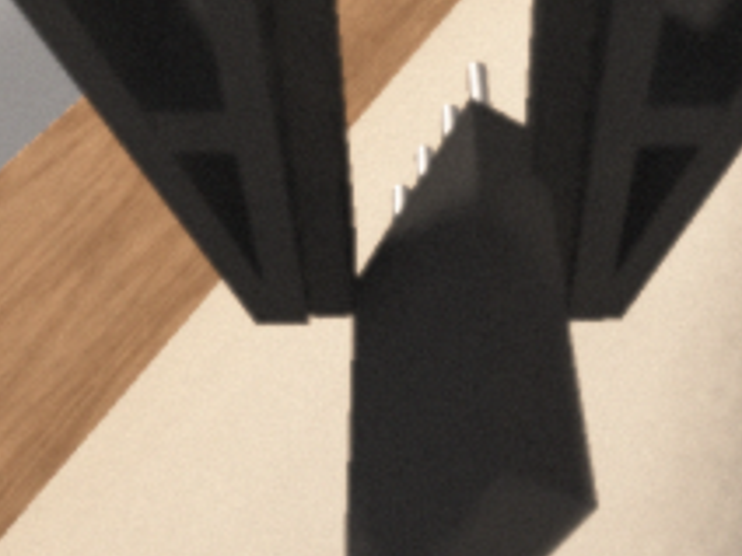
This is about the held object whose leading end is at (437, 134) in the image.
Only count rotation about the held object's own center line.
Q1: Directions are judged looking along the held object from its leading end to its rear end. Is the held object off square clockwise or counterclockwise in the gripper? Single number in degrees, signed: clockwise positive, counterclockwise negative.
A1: -30
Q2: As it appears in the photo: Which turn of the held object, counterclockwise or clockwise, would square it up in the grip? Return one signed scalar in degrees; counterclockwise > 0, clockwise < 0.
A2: 30
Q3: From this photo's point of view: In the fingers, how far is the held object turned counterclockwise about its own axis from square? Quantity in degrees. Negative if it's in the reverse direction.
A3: -30
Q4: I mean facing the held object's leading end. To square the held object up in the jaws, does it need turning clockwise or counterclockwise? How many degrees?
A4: clockwise, 30°
